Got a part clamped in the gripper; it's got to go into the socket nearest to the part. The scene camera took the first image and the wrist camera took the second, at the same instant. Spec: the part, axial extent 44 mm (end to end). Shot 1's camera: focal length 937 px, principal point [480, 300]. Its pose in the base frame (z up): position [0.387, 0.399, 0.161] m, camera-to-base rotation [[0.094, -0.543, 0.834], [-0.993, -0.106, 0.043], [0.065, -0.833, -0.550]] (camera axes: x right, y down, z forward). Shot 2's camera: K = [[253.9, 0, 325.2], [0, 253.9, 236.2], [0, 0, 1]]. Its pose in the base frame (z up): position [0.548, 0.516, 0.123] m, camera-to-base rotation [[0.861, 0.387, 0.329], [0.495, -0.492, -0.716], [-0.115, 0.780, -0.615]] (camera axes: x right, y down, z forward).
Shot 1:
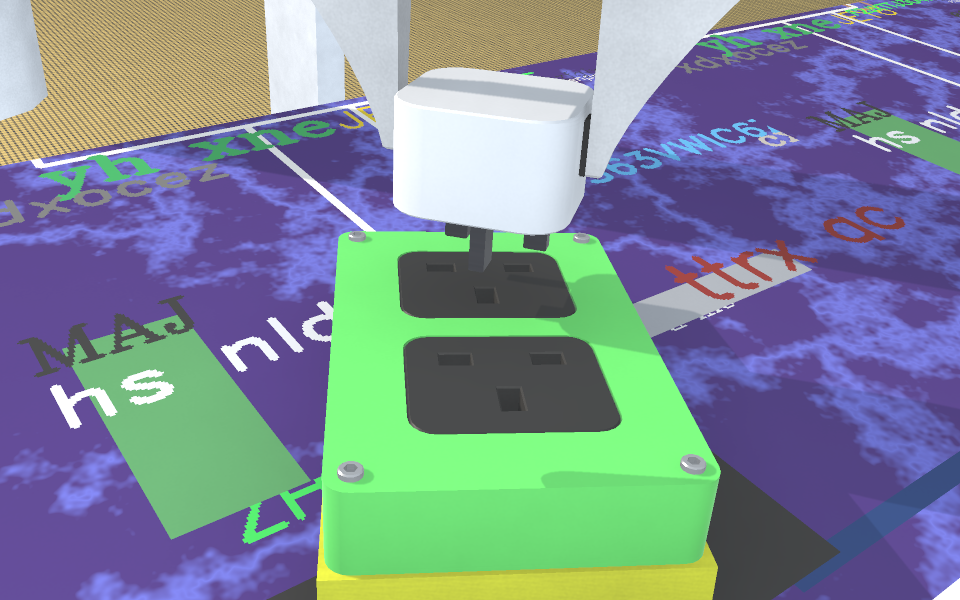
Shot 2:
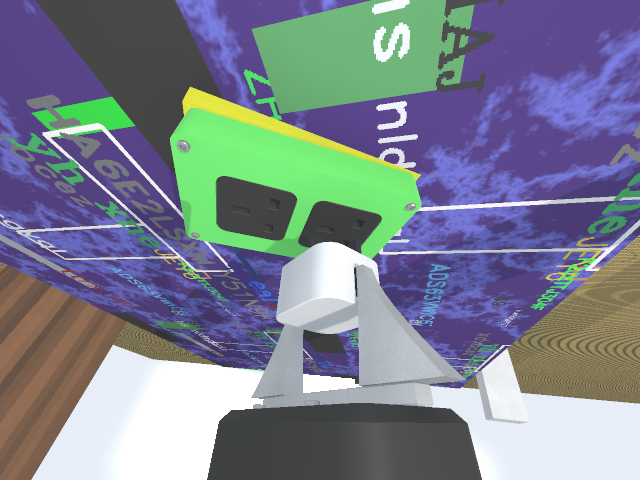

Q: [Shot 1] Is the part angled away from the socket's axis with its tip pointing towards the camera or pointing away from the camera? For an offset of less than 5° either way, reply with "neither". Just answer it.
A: neither
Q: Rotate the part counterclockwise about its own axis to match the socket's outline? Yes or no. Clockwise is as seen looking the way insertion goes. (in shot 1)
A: Yes
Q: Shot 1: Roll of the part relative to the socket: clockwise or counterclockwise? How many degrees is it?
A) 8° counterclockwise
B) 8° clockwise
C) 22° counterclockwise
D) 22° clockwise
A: D
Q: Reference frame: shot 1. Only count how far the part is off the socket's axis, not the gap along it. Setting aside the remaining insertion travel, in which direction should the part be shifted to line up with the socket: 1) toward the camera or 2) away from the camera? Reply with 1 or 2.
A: 2
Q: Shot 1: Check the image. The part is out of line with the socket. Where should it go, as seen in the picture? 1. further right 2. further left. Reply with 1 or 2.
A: 2
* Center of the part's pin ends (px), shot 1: [487, 254]
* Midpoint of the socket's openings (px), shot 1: [483, 282]
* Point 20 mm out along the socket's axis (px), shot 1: [487, 214]
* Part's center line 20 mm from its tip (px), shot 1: [491, 183]
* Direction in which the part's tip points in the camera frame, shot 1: [-0.05, 0.89, 0.46]
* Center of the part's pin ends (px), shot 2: [329, 244]
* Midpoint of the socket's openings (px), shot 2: [337, 231]
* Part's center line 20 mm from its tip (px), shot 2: [328, 275]
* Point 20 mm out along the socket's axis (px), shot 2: [337, 259]
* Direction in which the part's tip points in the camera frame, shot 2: [0.01, -0.81, 0.59]
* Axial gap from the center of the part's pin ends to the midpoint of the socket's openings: 10.7 mm
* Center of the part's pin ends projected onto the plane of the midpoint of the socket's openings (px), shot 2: [329, 229]
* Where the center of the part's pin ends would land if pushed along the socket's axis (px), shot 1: [485, 291]
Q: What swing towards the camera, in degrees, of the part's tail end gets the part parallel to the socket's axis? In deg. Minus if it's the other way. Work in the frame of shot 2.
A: 0
